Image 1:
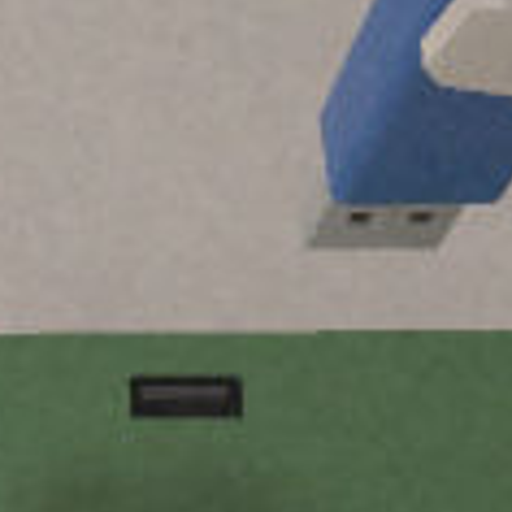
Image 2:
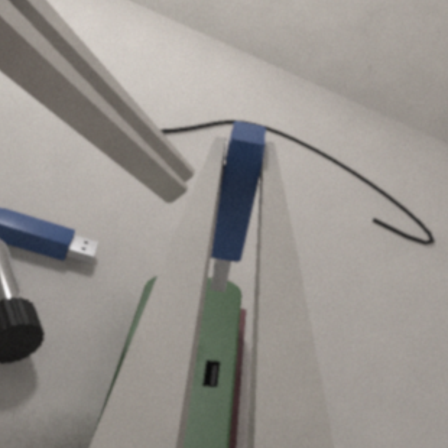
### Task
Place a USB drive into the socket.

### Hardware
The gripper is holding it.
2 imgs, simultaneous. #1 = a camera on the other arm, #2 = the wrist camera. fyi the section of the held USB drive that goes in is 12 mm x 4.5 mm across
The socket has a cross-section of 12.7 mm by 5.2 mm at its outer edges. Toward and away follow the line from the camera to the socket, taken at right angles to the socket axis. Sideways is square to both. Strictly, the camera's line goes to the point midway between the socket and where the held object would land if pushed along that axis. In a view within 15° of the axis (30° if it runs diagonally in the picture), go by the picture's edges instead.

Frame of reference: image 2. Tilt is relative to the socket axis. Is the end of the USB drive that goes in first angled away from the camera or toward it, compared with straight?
away
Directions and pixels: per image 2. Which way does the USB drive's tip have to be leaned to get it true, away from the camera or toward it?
Toward
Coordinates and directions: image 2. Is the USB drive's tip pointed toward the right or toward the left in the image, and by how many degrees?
Toward the left, 5°
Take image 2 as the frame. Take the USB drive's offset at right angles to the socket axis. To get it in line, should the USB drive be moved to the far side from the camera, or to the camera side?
To the far side from the camera, 8.3 mm.
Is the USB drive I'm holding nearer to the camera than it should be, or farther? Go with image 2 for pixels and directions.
It's nearer than it should be.
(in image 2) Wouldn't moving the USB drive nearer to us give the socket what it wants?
No
